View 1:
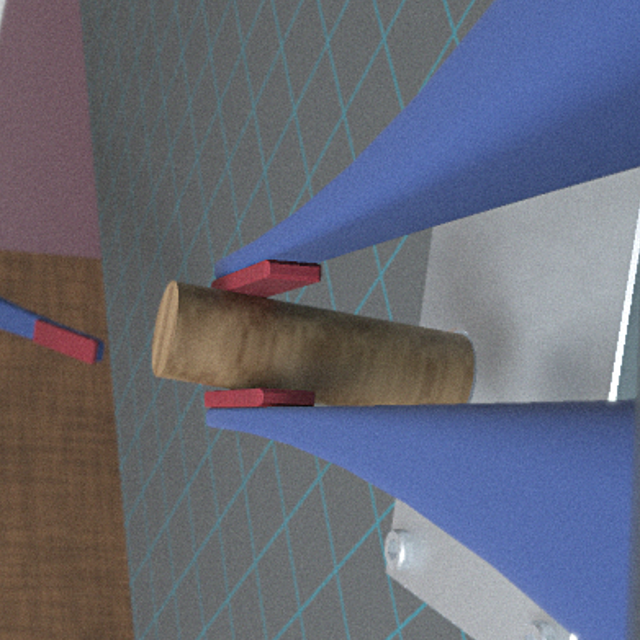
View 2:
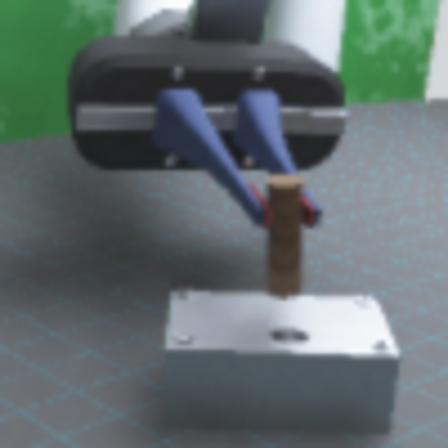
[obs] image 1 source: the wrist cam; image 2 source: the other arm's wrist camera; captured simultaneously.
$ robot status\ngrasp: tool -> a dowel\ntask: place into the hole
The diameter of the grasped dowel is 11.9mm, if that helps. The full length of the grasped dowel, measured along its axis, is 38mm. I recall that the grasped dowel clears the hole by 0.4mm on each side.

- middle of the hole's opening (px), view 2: x=289, y=335
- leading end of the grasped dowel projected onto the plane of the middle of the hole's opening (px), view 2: x=281, y=316
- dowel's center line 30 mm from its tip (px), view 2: x=284, y=204
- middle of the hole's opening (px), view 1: x=452, y=374
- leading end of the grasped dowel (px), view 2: x=283, y=291
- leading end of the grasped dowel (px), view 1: x=452, y=379
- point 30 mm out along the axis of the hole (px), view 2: x=298, y=244
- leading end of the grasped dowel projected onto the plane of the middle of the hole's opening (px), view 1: x=513, y=383
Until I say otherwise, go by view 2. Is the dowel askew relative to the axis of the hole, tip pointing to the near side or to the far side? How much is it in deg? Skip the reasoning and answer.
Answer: far side, 4.4°
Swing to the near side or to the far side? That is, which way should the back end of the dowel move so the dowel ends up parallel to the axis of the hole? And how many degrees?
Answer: far side, 4.4°
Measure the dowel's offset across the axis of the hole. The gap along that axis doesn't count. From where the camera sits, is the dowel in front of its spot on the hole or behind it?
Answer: behind
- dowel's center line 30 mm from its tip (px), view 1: x=228, y=339
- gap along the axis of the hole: 0.9 cm
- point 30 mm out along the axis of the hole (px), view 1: x=253, y=360
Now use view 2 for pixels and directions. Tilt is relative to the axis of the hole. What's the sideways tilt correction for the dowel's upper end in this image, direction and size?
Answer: Right, 4.7°
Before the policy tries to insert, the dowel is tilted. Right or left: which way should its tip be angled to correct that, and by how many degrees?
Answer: Left, 4.7 degrees
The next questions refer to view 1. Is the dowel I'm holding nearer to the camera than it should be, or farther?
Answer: It's nearer than it should be.
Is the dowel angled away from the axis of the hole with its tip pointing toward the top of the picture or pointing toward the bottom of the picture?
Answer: down
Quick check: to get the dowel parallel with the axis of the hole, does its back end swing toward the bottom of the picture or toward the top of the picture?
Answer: down
